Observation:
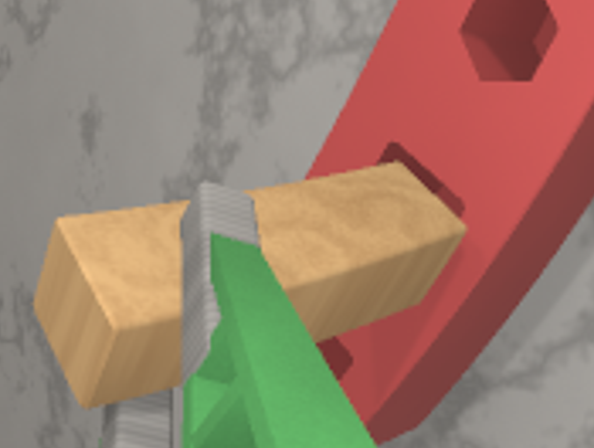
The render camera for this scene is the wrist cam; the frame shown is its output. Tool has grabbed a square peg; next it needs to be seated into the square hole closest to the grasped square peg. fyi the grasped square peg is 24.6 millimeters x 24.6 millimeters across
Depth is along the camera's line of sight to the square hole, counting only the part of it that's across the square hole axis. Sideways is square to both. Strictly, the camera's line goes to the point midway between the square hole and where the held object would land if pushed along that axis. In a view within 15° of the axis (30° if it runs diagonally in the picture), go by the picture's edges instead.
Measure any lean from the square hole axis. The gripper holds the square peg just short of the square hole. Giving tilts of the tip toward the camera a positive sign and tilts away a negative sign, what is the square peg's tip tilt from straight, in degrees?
+5°
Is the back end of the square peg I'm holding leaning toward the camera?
No.
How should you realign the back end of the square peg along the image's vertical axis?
Tilt it up
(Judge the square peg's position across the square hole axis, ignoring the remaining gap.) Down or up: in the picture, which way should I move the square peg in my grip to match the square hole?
up
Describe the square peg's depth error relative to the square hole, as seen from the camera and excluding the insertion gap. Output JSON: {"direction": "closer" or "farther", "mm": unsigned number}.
{"direction": "closer", "mm": 3.9}
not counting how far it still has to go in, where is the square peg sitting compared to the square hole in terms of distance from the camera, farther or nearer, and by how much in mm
nearer, 3.9 mm
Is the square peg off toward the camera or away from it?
toward
